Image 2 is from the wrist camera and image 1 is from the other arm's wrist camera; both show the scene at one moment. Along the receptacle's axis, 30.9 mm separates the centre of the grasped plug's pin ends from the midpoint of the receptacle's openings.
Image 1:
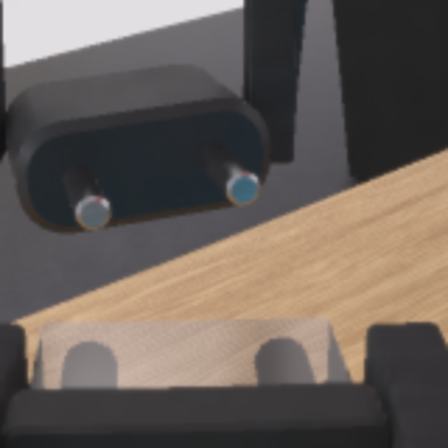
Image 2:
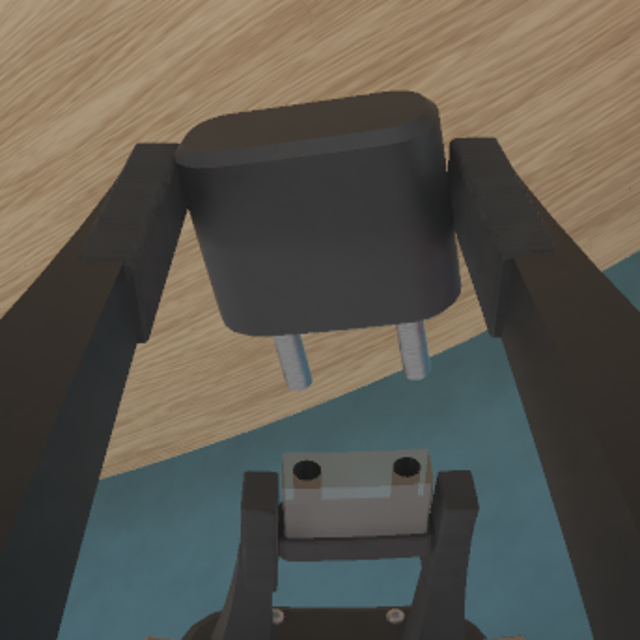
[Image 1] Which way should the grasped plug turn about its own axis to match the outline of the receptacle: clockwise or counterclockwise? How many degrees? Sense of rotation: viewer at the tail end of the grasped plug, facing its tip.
6° counterclockwise
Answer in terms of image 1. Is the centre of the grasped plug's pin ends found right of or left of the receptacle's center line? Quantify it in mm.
0.1 mm left
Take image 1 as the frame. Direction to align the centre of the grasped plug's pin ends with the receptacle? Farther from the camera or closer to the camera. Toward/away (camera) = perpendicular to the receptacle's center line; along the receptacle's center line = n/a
farther
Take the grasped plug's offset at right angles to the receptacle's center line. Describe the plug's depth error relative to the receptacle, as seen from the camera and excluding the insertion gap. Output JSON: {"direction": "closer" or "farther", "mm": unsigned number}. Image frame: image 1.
{"direction": "closer", "mm": 7.2}
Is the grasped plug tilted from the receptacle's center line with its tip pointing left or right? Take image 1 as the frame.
right
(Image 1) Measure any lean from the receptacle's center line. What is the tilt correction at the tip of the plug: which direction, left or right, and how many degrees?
Left, 10°
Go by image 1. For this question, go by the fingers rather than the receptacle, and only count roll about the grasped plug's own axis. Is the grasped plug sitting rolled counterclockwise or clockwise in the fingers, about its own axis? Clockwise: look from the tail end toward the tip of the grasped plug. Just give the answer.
clockwise
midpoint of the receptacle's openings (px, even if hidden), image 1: [186, 364]
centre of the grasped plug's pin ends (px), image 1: [169, 201]
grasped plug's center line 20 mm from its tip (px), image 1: [141, 160]
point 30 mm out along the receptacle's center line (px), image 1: [176, 258]
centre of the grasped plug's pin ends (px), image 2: [358, 379]
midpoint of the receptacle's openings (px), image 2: [357, 469]
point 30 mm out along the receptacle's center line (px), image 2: [359, 355]
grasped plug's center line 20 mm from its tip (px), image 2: [336, 280]
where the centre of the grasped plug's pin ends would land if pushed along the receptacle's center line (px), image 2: [355, 496]
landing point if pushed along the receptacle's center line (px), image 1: [178, 298]
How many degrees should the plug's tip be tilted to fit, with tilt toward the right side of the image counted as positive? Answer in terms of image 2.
-10°
